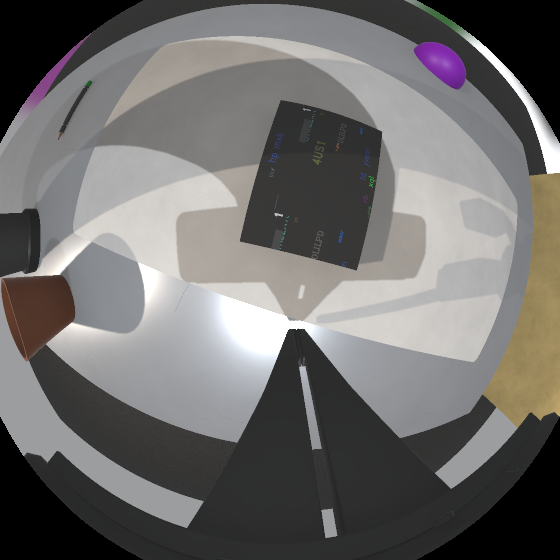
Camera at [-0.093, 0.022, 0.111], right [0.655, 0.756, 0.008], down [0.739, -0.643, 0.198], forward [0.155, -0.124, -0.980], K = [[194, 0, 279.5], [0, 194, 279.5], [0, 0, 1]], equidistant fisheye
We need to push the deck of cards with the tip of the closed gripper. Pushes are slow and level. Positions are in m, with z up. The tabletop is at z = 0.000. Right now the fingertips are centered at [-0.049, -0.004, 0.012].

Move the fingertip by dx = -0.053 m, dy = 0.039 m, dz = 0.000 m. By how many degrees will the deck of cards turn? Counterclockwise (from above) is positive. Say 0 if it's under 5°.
-10

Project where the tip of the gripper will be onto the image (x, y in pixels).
[286, 212]

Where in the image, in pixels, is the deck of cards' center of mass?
[317, 179]

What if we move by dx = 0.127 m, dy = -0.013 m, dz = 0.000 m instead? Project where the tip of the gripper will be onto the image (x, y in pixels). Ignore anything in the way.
[370, 424]

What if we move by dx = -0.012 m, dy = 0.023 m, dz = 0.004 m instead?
[316, 294]

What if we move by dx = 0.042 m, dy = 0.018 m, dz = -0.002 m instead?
[356, 354]

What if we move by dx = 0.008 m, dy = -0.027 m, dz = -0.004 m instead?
[270, 361]
